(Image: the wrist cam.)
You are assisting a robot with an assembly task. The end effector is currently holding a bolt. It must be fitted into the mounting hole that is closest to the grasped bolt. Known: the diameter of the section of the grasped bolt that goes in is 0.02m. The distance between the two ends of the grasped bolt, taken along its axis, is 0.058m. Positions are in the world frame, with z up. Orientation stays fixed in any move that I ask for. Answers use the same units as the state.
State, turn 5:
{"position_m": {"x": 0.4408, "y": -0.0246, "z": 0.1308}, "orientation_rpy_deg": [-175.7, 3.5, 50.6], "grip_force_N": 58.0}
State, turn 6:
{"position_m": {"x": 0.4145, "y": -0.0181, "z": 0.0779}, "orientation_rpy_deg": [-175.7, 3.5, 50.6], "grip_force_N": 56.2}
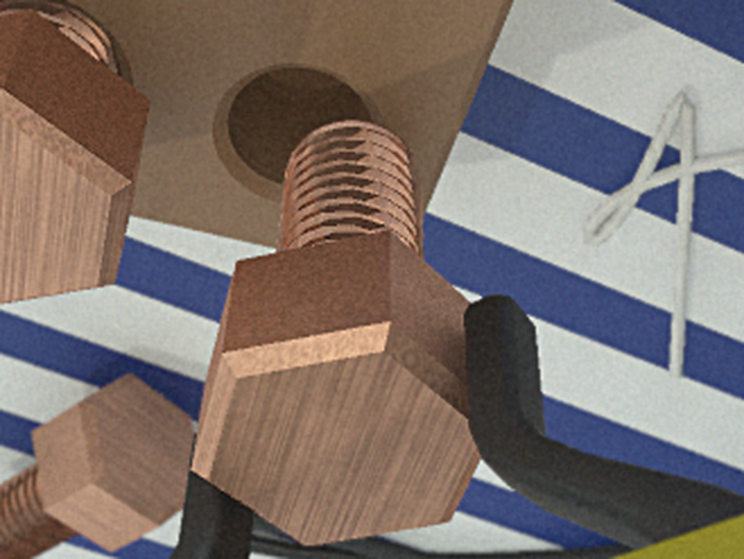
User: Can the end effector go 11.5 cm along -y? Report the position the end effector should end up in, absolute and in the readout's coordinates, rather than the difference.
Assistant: {"x": 0.4145, "y": -0.1331, "z": 0.0779}
